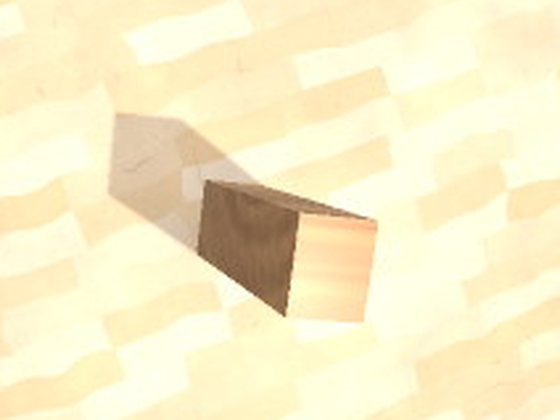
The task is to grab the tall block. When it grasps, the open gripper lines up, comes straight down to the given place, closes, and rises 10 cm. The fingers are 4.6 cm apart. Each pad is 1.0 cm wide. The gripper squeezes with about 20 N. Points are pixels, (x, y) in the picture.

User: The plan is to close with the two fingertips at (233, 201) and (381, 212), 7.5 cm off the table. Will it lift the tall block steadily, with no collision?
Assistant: Yes.
